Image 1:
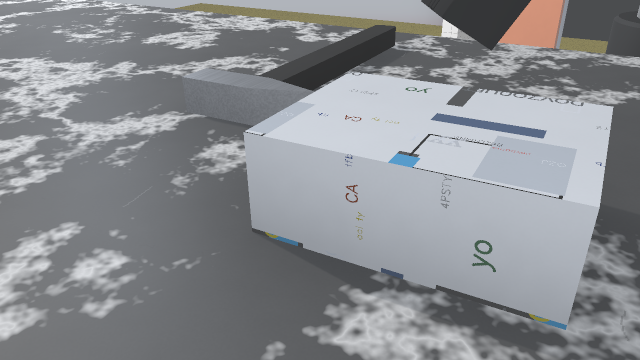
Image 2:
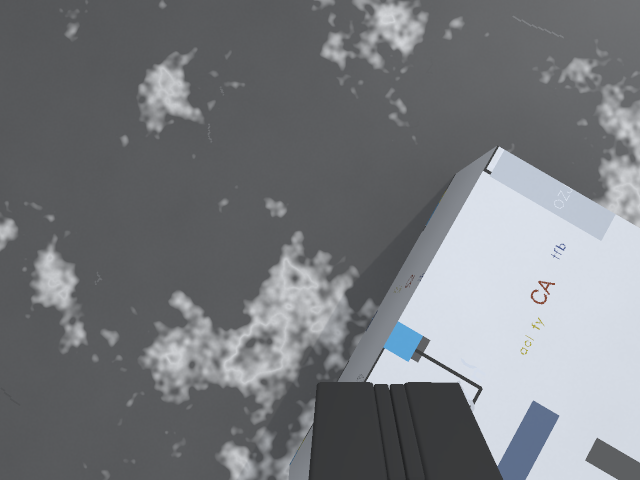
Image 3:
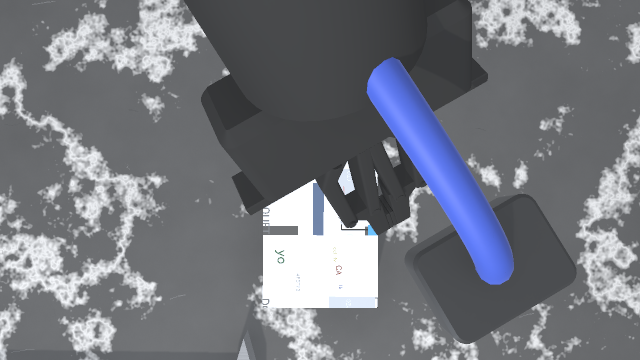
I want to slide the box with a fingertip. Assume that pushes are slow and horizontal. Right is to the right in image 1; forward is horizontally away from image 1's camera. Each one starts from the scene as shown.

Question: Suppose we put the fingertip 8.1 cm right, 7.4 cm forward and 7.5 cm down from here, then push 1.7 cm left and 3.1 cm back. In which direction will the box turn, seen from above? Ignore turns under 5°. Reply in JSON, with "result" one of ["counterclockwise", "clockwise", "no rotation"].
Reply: {"result": "clockwise"}

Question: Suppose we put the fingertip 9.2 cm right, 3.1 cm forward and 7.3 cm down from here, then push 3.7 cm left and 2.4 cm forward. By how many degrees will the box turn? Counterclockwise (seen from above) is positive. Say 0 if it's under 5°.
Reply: 16

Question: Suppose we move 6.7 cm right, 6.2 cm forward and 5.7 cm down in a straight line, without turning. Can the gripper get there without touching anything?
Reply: No

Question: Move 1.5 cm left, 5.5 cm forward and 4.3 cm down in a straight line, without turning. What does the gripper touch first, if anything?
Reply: The box

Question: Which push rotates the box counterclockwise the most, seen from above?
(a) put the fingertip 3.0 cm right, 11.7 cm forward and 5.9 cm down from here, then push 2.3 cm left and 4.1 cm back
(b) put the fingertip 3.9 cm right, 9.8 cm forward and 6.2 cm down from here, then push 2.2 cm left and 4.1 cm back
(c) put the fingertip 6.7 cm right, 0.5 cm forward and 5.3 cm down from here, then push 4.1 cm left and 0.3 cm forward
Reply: (a)

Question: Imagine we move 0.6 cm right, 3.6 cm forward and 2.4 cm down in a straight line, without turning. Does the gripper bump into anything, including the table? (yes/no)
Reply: no

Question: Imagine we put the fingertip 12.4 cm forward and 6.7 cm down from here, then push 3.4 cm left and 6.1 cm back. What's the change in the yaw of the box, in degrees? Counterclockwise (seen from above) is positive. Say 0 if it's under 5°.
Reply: 33

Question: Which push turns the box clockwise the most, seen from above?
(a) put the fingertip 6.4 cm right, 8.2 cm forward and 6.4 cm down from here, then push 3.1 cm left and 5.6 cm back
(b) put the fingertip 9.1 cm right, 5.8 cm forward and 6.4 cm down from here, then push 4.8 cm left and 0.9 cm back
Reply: (a)
